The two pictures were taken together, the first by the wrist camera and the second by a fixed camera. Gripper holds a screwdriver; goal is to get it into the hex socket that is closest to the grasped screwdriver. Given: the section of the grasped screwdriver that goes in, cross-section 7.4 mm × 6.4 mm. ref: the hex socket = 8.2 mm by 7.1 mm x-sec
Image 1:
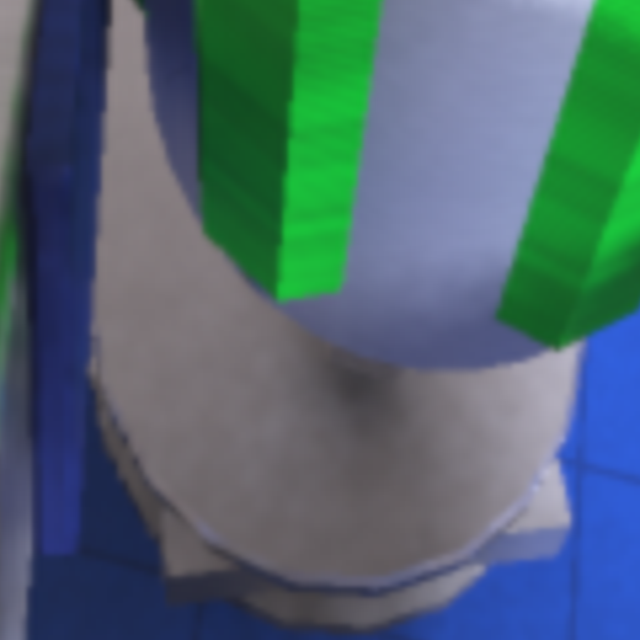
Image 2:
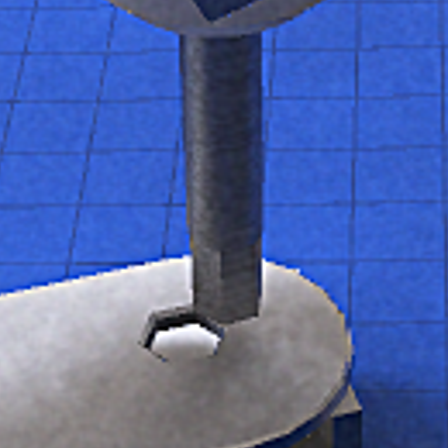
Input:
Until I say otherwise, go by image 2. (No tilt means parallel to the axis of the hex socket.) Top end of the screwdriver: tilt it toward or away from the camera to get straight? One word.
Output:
away
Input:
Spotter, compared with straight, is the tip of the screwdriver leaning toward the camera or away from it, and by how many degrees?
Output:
Away from the camera, 2°
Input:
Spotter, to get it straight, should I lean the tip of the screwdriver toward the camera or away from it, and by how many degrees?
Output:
Toward the camera, 2°
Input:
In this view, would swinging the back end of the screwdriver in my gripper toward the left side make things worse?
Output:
No
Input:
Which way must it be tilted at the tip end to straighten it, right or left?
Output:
right
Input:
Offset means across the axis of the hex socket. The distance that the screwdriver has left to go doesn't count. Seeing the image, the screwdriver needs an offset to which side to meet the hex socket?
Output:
The left
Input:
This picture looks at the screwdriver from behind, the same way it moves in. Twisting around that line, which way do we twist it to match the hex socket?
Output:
Clockwise.
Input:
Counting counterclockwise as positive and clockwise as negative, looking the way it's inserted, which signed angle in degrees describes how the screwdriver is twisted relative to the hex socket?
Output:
8°
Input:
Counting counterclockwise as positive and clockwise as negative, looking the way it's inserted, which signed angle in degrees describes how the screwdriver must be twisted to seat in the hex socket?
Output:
-8°
